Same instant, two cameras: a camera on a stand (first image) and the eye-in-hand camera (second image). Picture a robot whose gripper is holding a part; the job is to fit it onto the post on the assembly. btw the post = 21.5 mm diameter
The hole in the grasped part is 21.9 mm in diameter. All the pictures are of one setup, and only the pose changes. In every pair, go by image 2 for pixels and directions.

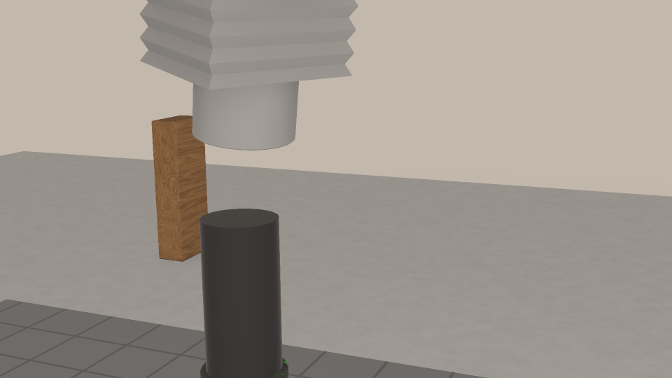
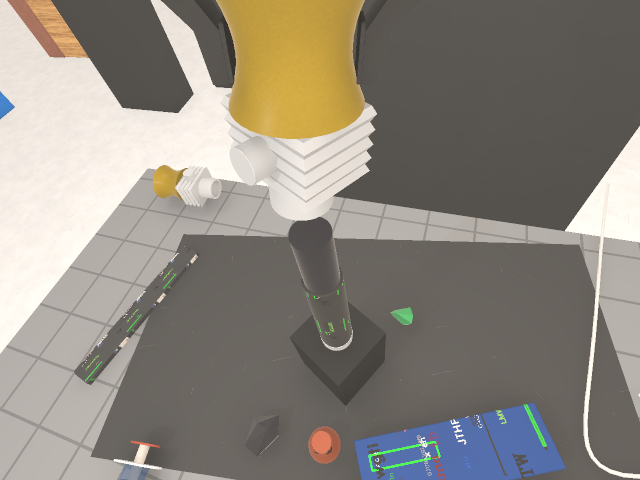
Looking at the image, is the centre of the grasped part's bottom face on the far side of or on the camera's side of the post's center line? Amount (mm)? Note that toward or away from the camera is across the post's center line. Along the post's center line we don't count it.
far side, 2 mm

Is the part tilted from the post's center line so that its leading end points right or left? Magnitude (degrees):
left, 9°

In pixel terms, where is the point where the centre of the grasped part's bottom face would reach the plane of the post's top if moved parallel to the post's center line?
[310, 229]

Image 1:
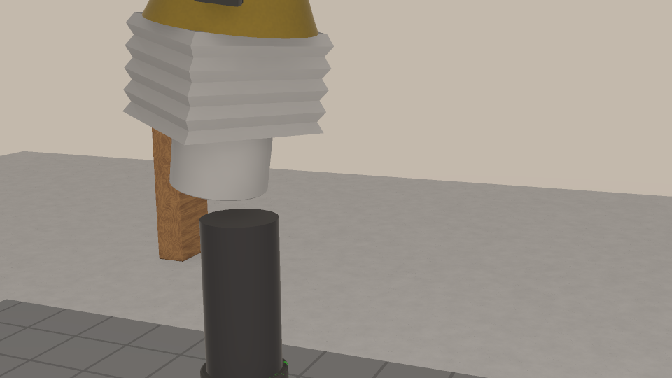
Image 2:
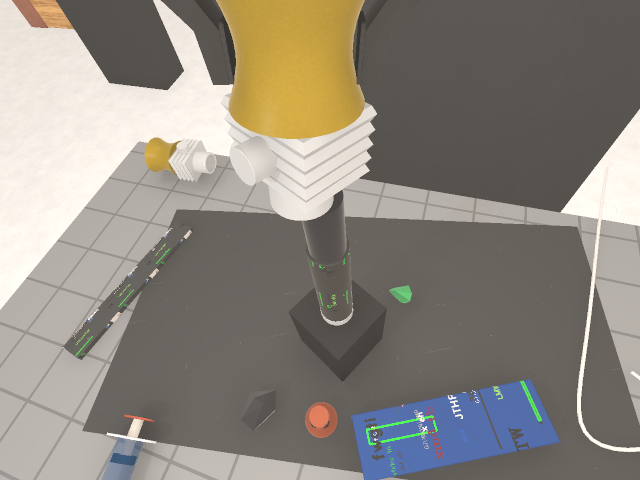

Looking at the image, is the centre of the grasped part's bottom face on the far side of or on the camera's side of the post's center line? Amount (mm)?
camera's side, 6 mm

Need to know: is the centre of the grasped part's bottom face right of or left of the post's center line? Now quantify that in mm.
left, 8 mm

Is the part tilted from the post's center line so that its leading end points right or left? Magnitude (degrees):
left, 7°

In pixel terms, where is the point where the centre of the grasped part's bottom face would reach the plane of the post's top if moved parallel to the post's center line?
[304, 209]

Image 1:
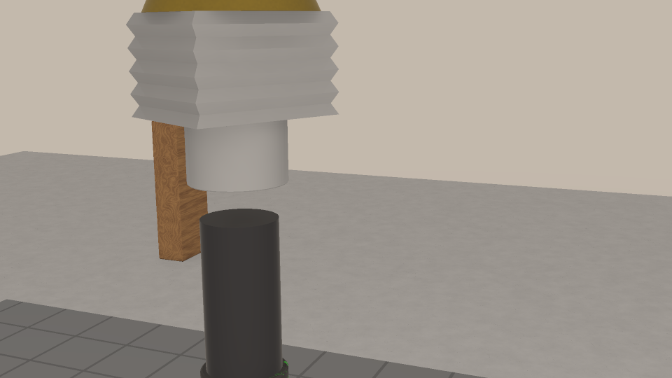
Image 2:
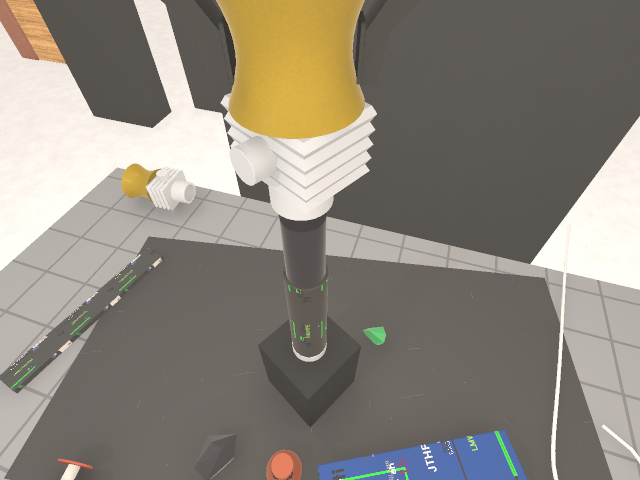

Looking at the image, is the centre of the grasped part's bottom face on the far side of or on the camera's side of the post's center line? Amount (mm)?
0 mm

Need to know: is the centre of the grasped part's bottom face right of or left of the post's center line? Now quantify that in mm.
0 mm

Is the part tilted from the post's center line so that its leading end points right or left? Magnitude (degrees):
0°

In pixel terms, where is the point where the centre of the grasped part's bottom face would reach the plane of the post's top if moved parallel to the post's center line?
[302, 214]
